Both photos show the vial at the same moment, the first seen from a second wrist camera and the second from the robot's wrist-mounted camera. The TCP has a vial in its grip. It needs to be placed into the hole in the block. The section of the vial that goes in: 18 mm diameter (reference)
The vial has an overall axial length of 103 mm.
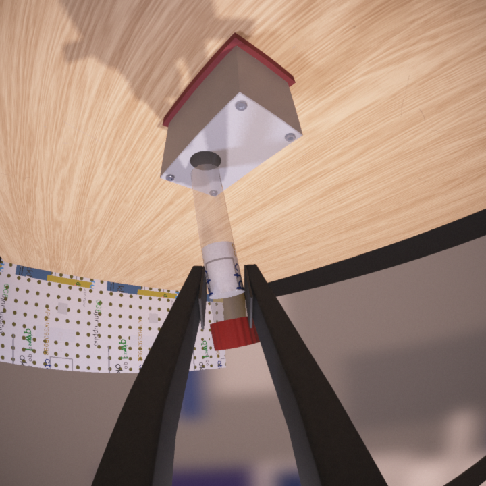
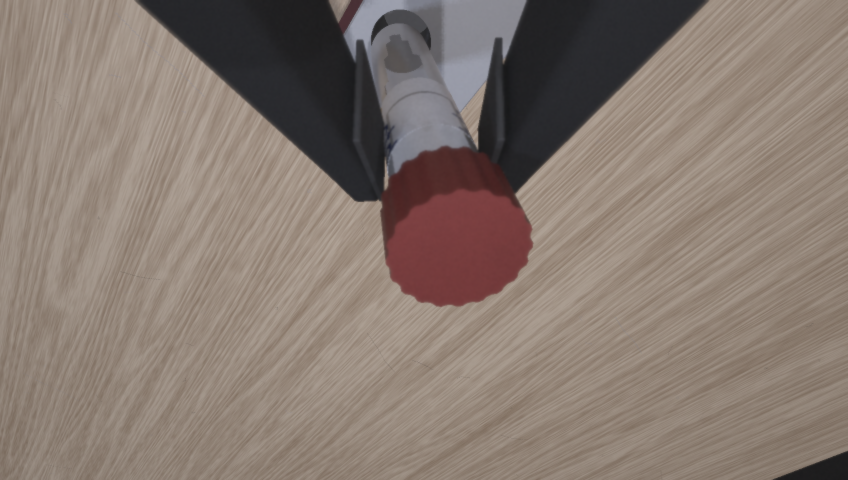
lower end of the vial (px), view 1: (204, 171)
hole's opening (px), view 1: (205, 161)
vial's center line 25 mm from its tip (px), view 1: (210, 206)
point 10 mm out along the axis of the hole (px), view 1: (205, 173)
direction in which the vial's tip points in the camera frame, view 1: [-0.20, -0.92, 0.34]
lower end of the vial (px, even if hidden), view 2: (398, 53)
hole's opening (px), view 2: (400, 42)
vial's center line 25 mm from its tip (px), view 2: (406, 79)
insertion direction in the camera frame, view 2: [0.03, -0.63, 0.78]
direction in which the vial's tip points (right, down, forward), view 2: [-0.12, -0.62, 0.78]
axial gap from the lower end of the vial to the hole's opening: 8 mm
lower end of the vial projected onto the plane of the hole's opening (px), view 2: (400, 45)
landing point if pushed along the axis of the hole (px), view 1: (205, 162)
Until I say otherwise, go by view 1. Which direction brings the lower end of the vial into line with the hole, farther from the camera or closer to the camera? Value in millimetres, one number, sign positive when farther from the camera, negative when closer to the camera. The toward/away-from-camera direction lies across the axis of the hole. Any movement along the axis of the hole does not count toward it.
-1
